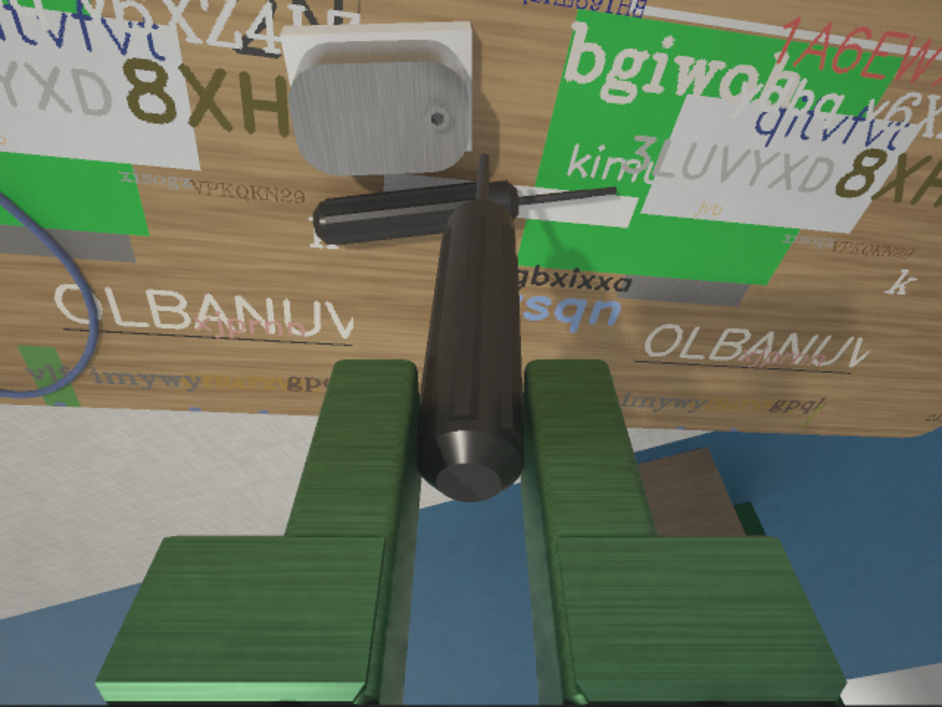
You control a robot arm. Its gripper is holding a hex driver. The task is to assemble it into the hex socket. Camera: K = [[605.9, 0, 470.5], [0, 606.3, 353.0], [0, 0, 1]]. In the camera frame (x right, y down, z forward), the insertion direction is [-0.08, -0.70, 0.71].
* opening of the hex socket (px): [437, 118]
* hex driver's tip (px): [484, 158]
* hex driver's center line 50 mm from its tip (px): [479, 262]
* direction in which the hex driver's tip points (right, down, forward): [0.04, -0.67, 0.74]
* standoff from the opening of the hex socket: 0.013 m
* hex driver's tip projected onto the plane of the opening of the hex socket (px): [480, 135]
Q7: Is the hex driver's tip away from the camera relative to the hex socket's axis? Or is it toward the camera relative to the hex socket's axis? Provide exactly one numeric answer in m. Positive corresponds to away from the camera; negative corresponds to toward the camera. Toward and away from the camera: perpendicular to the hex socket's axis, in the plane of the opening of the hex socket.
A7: 0.007
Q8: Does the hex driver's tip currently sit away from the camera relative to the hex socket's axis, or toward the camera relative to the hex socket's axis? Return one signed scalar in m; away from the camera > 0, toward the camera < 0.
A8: 0.007
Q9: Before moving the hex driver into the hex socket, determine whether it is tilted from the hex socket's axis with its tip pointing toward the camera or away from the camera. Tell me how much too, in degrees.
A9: away, 3°
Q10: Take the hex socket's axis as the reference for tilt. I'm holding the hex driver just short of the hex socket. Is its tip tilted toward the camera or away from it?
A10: Away from the camera.
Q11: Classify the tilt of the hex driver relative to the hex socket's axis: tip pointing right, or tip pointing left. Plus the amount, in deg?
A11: right, 6°
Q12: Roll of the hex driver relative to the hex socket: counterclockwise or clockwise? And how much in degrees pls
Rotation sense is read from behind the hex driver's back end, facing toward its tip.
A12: Can't tell exactly from this view: somewhere between 13° clockwise and 19° counterclockwise. A closer look or another angle would help.
